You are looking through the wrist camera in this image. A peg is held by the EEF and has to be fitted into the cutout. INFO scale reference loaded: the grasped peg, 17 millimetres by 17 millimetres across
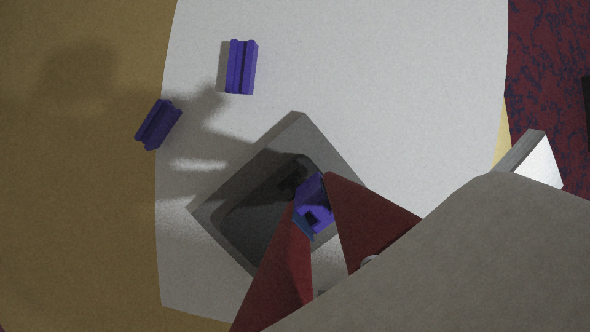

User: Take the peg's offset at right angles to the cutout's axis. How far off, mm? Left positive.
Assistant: -12.6 mm

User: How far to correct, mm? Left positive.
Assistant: 12.6 mm

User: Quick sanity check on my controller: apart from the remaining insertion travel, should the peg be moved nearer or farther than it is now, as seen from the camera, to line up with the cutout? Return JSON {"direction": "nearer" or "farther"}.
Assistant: {"direction": "farther"}

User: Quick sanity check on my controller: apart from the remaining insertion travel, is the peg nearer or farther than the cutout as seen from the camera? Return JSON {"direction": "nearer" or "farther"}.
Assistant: {"direction": "nearer"}

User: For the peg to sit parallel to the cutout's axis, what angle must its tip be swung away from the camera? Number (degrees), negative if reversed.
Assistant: 0

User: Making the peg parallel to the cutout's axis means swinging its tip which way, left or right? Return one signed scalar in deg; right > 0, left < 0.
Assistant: 0

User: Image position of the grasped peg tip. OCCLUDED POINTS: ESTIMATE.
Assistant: [315, 189]

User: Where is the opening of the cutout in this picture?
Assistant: [295, 187]

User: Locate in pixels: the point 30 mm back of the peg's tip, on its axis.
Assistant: [318, 206]

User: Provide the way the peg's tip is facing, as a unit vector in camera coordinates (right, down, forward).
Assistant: [0.02, -0.19, 0.98]

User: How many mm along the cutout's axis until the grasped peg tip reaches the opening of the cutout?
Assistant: 12.0 mm

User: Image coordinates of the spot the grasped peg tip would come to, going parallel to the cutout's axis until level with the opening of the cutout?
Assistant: [314, 184]
